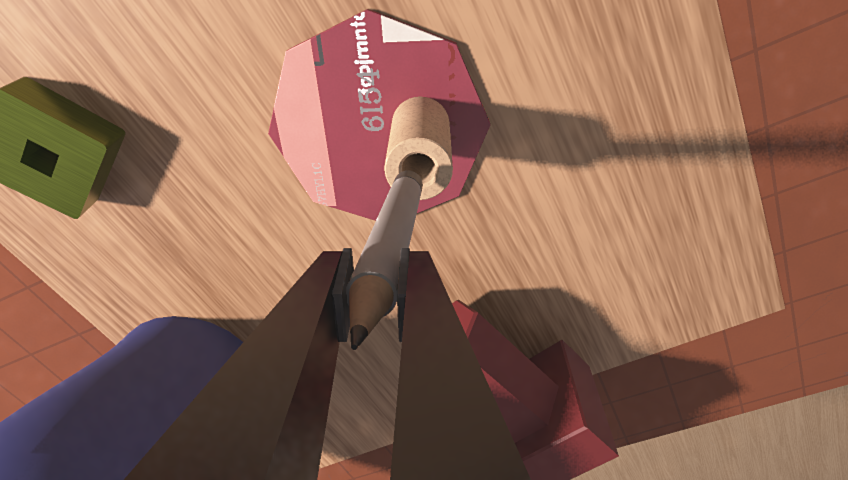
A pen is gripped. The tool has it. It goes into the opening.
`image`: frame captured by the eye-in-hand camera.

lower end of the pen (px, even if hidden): (408, 184)
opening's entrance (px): (418, 170)
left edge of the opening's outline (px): (401, 169)
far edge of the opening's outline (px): (417, 185)
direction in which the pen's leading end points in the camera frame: [0.04, -0.34, 0.94]
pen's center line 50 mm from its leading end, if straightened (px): (401, 278)
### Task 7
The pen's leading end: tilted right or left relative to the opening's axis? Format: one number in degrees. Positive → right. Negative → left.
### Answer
+3
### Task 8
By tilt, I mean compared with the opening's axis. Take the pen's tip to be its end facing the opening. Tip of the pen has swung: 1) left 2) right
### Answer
2
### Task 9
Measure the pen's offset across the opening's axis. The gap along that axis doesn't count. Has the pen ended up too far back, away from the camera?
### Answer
Yes
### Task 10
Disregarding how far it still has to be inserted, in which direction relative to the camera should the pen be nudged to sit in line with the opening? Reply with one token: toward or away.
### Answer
toward
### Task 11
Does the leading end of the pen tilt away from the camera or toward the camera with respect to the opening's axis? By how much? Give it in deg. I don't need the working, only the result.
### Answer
away, 13°
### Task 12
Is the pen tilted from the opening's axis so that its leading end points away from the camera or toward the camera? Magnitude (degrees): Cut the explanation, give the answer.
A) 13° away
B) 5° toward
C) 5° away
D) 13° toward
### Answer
A
